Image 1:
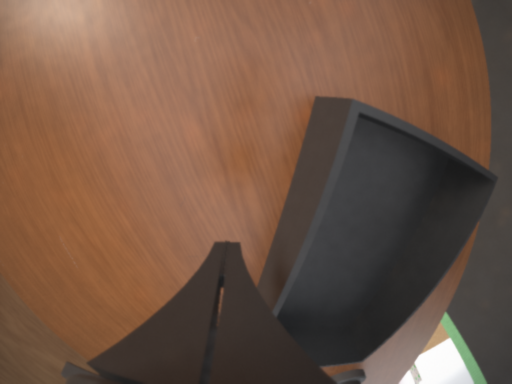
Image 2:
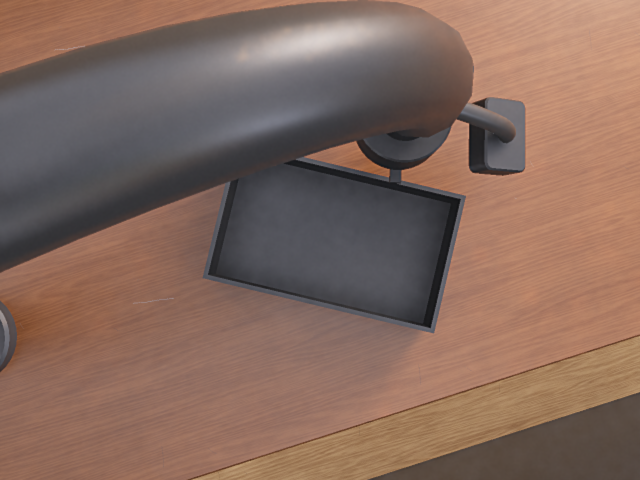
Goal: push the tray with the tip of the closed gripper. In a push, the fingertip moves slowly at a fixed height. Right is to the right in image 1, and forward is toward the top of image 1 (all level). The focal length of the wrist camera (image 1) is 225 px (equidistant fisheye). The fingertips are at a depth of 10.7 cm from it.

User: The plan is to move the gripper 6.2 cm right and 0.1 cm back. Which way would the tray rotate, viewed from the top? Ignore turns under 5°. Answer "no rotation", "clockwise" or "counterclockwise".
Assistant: clockwise

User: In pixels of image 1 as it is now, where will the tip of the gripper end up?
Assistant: (348, 245)

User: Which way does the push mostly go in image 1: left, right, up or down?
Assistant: right

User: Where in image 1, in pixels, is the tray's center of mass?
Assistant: (352, 269)

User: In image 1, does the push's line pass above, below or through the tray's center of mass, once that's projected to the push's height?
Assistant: Above it

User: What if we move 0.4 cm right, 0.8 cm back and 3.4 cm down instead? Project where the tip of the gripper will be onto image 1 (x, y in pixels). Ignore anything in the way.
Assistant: (239, 223)

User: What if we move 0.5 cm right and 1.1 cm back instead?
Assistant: (239, 263)
